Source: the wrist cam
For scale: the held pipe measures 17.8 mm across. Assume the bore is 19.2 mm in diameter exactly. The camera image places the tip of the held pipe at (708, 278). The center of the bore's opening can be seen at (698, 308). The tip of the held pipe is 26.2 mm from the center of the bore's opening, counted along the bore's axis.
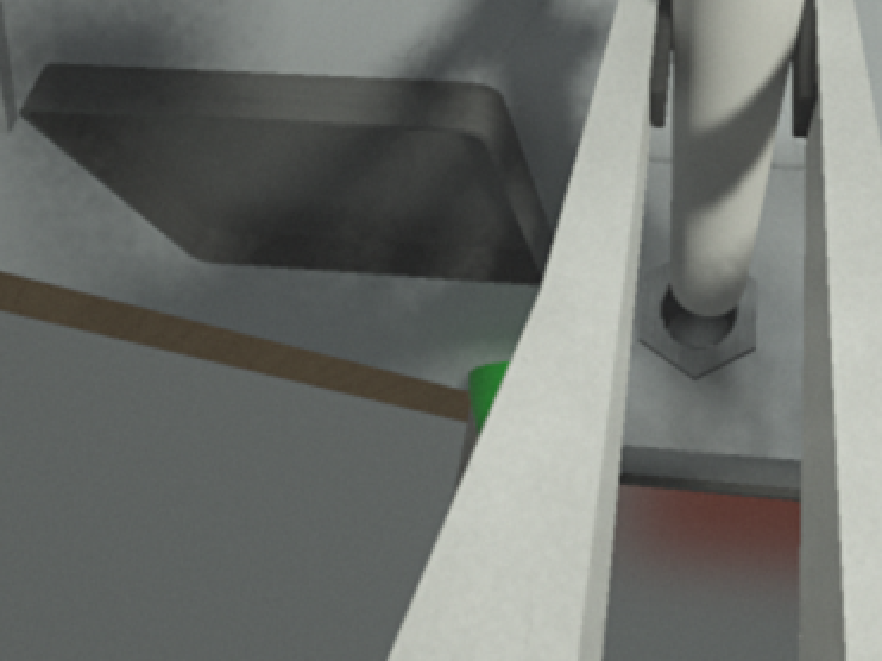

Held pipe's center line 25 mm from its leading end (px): (712, 236)
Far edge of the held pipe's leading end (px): (707, 243)
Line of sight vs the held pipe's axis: 21°
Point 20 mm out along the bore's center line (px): (697, 280)
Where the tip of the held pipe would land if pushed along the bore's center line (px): (708, 315)
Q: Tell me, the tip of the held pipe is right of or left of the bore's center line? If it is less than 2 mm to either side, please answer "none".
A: Right
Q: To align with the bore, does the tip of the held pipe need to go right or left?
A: Left
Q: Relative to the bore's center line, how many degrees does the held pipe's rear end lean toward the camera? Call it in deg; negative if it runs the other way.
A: 0
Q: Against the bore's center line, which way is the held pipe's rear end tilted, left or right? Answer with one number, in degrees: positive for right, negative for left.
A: 2
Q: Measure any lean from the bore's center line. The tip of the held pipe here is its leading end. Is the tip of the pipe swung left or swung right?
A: It's swung left.
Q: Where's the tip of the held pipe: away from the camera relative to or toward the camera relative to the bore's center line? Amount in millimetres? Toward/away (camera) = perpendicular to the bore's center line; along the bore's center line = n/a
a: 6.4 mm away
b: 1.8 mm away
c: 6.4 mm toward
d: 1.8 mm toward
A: d
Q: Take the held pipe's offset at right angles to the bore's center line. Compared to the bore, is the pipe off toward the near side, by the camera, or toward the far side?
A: Toward the near side, 1.8 mm.
